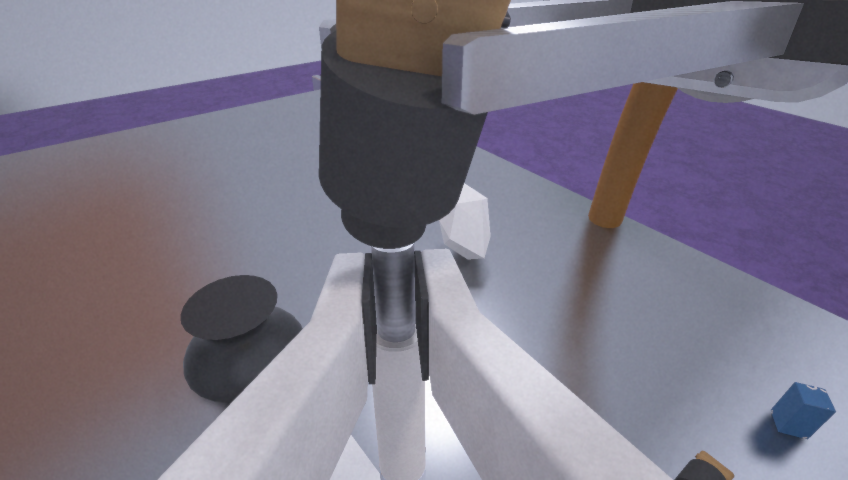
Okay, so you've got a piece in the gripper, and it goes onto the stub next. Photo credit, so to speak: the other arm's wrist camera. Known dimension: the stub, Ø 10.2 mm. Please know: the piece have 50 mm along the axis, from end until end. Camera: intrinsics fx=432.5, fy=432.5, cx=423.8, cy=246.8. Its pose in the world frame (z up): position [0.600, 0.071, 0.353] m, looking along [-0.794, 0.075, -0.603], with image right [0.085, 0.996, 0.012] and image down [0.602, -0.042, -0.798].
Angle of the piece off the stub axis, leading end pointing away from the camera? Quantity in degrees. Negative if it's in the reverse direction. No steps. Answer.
16

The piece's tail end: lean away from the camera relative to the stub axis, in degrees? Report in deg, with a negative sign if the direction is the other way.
-16

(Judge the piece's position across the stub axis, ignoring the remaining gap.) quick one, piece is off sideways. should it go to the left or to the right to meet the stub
to the right

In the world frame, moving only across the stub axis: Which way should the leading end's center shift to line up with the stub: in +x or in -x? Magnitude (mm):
-x, 2 mm

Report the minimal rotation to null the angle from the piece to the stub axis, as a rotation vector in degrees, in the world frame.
[10, -16, 1]

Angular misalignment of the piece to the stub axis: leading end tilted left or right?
Left

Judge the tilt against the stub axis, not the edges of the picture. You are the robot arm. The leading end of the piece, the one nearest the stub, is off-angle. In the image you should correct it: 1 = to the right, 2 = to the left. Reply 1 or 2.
1

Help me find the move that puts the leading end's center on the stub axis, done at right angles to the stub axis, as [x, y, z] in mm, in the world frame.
[-1.9, 1.6, -0.2]

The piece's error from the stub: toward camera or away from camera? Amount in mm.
Toward camera, 2 mm.

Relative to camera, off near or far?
Near

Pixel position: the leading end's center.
[384, 218]

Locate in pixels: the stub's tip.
[392, 240]

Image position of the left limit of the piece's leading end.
[341, 214]

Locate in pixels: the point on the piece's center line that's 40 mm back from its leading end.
[417, 29]

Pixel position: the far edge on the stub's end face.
[391, 229]

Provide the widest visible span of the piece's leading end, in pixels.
86 px

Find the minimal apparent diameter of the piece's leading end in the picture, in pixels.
59 px

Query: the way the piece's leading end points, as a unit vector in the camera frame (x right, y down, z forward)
[-0.19, 0.67, 0.72]

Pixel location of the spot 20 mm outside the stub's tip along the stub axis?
[388, 157]

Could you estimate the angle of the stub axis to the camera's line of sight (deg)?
59°

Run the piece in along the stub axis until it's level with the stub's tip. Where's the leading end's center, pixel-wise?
[385, 245]

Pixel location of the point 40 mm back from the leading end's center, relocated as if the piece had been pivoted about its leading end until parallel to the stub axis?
[372, 9]

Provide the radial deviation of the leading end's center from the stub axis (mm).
2 mm
